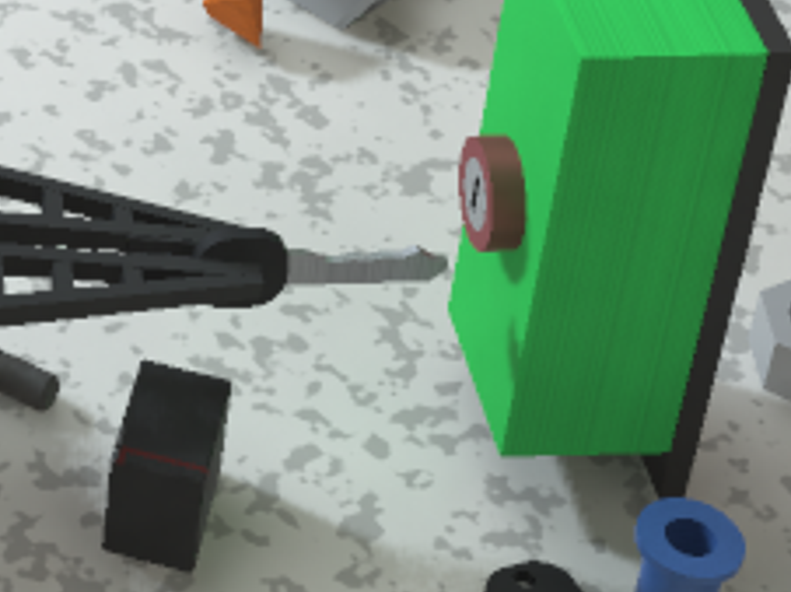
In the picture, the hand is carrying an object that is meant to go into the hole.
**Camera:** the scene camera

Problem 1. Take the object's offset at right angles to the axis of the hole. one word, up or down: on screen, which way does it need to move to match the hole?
up
